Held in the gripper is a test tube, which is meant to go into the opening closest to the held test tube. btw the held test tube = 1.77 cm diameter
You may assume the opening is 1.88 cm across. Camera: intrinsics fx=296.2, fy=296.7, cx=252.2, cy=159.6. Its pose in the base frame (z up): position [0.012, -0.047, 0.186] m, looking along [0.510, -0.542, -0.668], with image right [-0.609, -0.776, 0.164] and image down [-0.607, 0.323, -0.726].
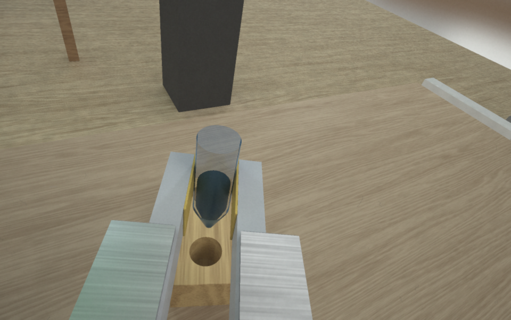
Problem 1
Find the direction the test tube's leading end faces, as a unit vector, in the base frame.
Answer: [0.00, 0.01, -1.00]

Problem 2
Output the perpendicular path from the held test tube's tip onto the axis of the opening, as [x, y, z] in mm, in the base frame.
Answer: [-0.2, 0.2, 0.0]

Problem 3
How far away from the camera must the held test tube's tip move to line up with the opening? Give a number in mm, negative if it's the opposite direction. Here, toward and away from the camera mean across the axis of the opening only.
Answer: -0.3

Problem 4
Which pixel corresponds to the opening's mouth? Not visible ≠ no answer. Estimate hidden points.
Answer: (205, 251)

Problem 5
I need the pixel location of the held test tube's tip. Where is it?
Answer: (208, 224)

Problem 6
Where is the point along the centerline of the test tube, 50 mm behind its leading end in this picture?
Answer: (217, 152)

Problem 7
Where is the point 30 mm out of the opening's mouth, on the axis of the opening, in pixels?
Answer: (209, 220)

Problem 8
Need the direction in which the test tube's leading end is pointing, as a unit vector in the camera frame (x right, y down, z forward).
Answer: [-0.17, 0.73, 0.66]

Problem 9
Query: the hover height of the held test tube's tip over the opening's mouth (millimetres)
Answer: 26.1 mm

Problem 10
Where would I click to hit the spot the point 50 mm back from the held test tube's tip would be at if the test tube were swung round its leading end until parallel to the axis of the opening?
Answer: (216, 153)

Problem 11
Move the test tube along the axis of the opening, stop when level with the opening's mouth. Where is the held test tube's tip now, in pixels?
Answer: (205, 250)

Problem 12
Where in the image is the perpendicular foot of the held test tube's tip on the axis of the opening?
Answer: (208, 224)

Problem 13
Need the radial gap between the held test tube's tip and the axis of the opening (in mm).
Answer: 0.3 mm
